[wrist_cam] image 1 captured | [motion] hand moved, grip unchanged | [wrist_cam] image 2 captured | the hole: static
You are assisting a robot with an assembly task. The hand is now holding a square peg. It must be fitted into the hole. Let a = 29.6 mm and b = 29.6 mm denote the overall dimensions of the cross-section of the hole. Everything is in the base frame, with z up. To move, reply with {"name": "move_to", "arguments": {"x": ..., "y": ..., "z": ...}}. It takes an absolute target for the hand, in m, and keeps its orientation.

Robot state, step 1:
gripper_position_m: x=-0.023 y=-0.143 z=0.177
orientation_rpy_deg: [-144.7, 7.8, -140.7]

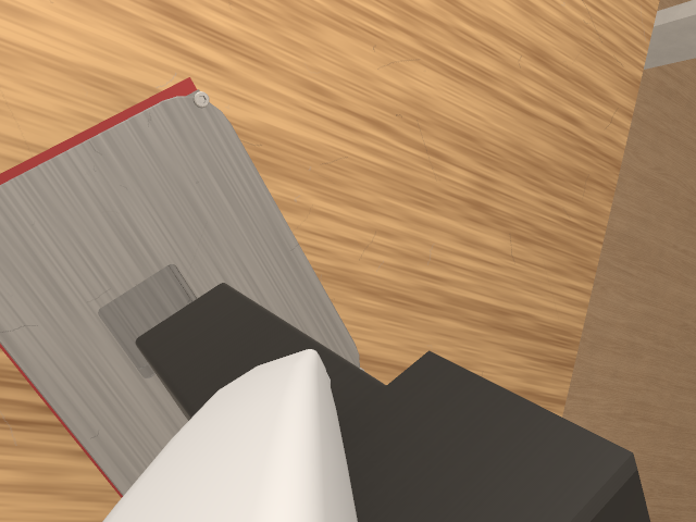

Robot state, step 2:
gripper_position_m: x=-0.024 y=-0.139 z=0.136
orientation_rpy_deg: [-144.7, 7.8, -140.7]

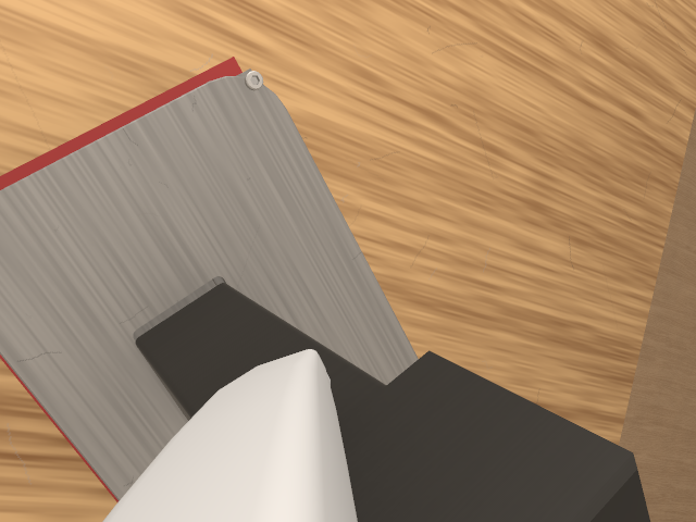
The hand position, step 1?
x=-0.023 y=-0.143 z=0.177
